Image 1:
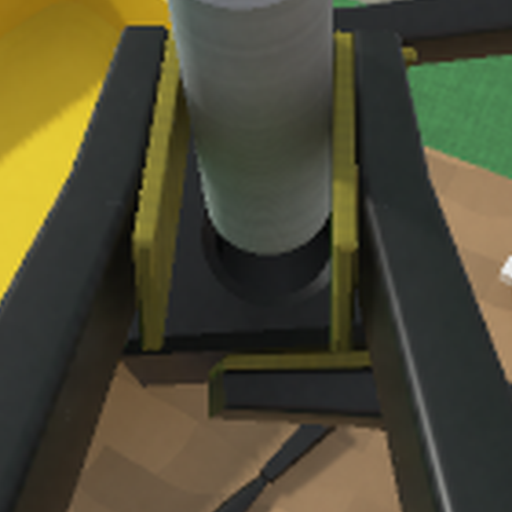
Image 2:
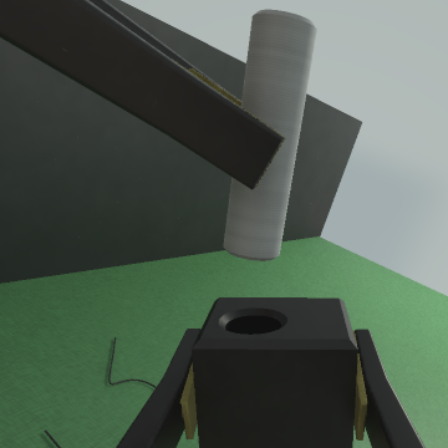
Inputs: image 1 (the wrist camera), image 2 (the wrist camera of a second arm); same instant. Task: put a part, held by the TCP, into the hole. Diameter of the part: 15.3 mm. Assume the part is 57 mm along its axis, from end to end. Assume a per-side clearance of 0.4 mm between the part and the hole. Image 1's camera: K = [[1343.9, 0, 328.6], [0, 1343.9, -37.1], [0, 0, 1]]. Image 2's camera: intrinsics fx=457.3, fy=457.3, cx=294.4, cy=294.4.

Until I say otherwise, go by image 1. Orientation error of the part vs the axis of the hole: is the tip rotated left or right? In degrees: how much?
1 degree right
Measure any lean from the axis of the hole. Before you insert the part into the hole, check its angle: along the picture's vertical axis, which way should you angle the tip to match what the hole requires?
Up
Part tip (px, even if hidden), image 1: (269, 197)
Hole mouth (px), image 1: (274, 232)
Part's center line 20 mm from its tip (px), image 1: (262, 122)
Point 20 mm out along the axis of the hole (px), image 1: (271, 195)
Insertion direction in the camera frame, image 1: [-0.02, 0.41, 0.91]
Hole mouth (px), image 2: (253, 320)
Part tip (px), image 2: (251, 253)
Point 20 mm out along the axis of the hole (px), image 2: (251, 251)
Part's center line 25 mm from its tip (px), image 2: (264, 159)
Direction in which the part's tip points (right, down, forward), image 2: [-0.17, 0.93, 0.32]
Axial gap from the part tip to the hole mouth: 19.4 mm
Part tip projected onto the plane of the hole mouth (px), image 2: (252, 319)
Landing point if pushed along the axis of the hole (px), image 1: (272, 234)
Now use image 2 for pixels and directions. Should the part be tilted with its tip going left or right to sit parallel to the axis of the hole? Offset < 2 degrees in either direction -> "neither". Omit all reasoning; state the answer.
Right
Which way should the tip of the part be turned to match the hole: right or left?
Right
